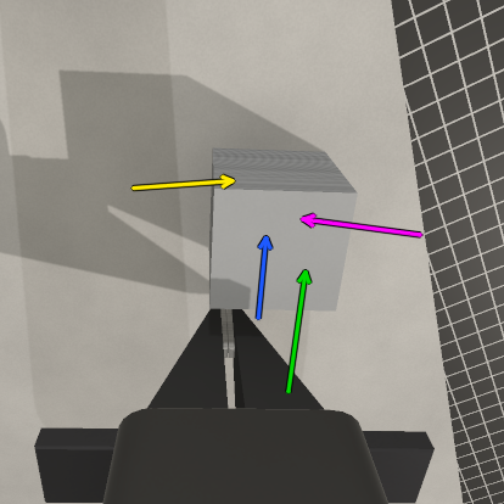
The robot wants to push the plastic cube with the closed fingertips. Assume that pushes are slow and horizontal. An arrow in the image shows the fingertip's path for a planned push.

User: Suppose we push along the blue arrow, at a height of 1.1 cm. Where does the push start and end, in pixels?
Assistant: From [258, 317] to [266, 237]

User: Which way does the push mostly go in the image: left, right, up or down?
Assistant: up

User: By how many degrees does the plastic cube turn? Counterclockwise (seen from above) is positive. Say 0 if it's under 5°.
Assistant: 0
